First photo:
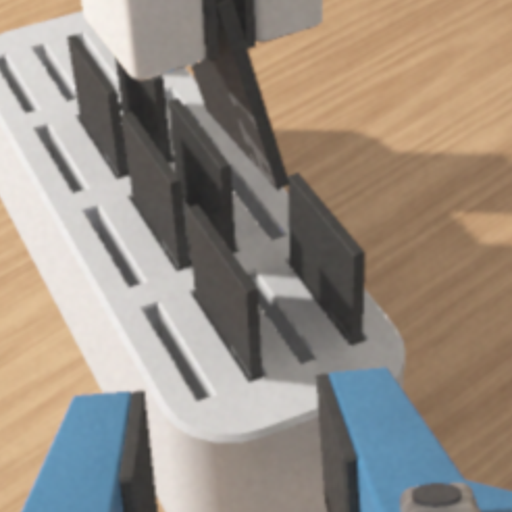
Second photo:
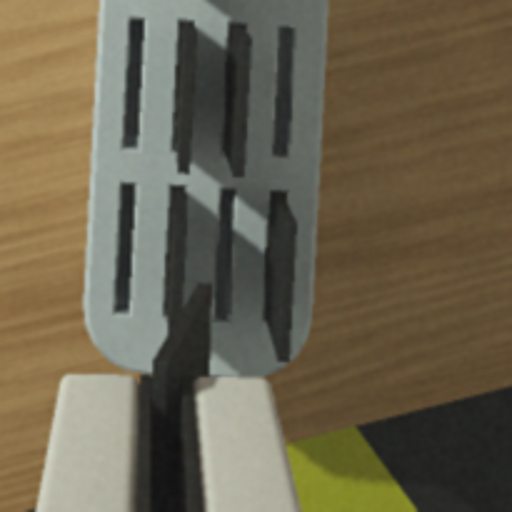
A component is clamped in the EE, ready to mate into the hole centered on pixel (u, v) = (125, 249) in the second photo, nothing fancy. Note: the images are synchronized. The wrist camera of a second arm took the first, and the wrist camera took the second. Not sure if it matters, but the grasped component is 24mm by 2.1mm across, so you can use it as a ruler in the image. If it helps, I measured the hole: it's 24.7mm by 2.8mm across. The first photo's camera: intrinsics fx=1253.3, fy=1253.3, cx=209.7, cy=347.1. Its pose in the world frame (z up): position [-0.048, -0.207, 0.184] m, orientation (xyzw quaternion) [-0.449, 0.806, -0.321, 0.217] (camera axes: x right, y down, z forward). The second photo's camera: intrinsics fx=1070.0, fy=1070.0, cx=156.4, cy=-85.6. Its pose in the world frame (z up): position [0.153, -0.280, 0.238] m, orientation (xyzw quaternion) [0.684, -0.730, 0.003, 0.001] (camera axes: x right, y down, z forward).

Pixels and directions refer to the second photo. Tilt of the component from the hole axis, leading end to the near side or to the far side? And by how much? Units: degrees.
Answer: far side, 1.8°

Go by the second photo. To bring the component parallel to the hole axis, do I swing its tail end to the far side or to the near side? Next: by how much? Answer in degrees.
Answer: far side, 1.8°

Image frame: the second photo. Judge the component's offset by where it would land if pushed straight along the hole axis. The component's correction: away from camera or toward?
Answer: Toward the camera.

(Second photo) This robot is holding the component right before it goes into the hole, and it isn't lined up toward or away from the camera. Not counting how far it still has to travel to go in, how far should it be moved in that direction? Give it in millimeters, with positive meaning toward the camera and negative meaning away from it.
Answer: +5.1 mm

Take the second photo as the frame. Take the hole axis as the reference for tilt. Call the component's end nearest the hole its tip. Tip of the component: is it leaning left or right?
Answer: Right.

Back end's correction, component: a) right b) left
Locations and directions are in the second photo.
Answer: a

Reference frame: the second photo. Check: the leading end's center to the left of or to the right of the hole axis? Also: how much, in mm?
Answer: right, 12.7 mm

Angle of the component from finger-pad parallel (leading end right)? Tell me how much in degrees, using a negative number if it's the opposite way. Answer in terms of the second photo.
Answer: 13.0
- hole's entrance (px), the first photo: [176, 349]
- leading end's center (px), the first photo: [246, 146]
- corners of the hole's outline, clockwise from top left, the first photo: [142, 308], [157, 303], [213, 393], [197, 399]
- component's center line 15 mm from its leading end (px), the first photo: [219, 66]
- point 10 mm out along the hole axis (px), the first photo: [172, 306]
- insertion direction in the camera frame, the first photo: [0.06, 0.71, 0.70]
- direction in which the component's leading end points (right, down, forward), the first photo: [0.27, 0.63, 0.73]
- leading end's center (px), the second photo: [203, 362]
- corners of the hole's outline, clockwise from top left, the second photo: [121, 183], [136, 184], [129, 315], [114, 314]
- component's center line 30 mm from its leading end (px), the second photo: [161, 453]
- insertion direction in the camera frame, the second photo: [-0.01, 0.00, 1.00]
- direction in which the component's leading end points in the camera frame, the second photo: [0.22, 0.03, 0.98]
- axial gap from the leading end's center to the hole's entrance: 40.1 mm
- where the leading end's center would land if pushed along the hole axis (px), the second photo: [193, 274]
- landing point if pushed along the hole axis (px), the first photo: [256, 340]
